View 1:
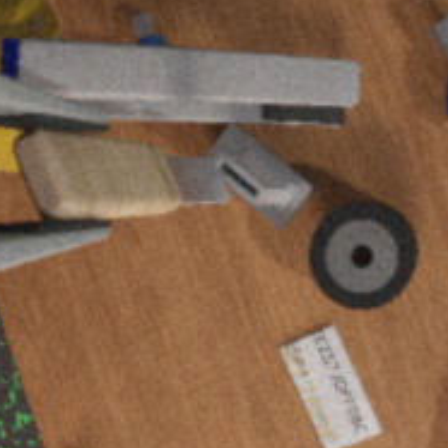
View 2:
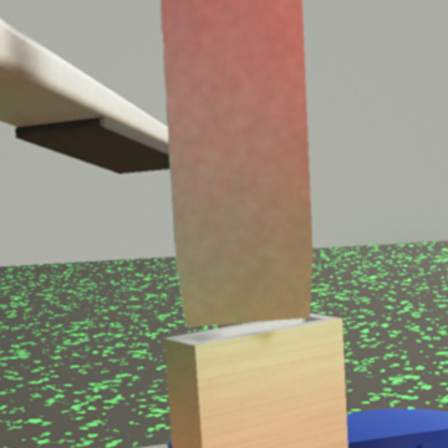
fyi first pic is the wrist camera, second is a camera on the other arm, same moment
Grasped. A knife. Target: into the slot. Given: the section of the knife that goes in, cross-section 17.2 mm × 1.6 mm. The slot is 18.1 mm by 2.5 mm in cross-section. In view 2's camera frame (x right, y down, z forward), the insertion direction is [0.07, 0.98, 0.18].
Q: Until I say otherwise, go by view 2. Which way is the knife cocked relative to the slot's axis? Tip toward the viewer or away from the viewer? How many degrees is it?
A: Toward, 2°
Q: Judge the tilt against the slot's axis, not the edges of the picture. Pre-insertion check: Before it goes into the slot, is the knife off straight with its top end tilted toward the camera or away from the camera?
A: Its top end is tilted 2° away from the camera.
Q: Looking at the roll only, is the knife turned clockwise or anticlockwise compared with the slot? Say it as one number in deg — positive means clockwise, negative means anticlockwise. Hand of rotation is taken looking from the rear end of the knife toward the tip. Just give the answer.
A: +25
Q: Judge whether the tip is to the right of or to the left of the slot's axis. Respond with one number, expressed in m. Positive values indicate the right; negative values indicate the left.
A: -0.001
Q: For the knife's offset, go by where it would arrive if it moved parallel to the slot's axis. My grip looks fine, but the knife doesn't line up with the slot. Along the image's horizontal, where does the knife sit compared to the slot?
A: To the left of it.
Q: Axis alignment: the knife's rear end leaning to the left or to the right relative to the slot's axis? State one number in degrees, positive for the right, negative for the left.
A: 0
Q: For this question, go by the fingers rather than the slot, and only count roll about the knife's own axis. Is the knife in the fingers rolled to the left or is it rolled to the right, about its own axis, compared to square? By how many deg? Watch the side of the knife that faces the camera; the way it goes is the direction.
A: Right, 25°
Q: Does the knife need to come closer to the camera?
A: No.
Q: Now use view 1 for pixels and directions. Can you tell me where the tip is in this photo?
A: [221, 180]
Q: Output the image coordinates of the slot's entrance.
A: [237, 178]
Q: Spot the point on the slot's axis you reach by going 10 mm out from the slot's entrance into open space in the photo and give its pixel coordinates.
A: [230, 178]
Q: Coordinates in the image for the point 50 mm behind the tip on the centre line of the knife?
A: [181, 179]
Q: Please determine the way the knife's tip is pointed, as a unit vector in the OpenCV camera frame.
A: [0.39, 0.02, 0.92]
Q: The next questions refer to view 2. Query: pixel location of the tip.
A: [247, 322]
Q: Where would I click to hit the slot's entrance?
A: [254, 328]
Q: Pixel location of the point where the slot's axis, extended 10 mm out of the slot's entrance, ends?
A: [250, 252]
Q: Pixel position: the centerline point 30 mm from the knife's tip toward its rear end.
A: [235, 79]
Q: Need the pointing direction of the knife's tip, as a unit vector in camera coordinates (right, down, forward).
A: [0.06, 0.99, 0.15]
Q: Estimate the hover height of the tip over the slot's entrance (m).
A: 0.002 m
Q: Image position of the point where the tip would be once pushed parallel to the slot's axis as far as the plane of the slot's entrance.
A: [248, 336]
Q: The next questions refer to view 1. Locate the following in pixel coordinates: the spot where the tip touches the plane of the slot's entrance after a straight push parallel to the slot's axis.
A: [223, 180]
